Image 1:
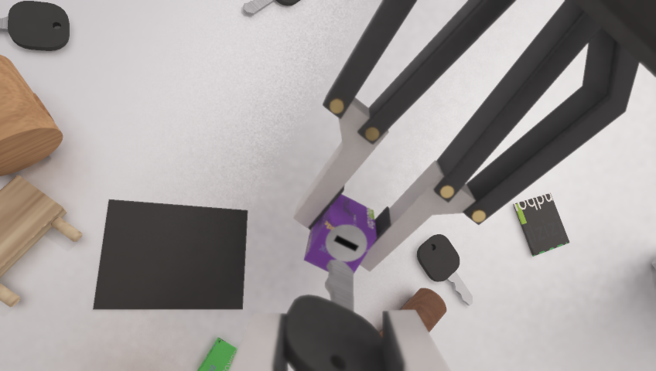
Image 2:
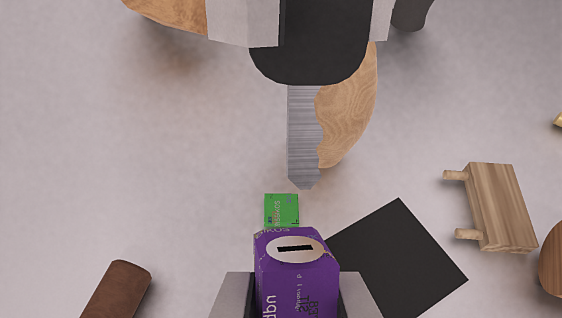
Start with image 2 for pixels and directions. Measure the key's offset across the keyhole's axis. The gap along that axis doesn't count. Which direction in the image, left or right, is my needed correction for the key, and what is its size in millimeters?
Left, 1.9 mm
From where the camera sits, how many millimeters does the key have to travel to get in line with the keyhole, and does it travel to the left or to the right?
1.9 mm, to the left
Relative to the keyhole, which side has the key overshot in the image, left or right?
Right
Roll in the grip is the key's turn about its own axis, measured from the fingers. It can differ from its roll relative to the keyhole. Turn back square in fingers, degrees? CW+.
-28°
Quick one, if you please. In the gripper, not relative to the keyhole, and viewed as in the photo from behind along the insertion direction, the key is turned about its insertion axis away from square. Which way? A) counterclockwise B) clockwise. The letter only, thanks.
B
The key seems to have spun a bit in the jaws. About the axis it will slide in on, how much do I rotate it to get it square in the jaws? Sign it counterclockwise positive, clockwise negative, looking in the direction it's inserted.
28°
